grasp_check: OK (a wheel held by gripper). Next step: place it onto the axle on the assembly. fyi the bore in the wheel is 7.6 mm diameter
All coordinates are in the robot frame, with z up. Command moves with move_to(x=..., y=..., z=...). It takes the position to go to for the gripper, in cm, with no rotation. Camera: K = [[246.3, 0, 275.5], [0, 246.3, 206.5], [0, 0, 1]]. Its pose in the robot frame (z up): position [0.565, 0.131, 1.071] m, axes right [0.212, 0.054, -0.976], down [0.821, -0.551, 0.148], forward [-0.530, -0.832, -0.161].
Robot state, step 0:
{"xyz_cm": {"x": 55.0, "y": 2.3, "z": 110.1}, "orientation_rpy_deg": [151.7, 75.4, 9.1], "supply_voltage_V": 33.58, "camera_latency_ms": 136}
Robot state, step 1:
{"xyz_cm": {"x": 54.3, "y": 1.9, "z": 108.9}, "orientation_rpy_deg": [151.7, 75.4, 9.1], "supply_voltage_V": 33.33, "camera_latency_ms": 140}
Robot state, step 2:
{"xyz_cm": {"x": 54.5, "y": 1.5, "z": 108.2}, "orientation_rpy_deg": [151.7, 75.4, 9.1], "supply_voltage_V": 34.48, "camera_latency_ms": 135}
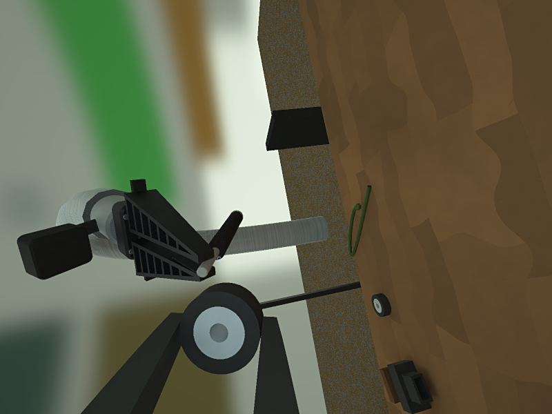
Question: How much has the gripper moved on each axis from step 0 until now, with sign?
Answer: {"x": -0.5, "y": -0.8, "z": -1.9}
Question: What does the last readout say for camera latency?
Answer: 135 ms
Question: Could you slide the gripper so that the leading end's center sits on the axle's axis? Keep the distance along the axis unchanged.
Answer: move_to(x=54.2, y=1.0, z=110.9)
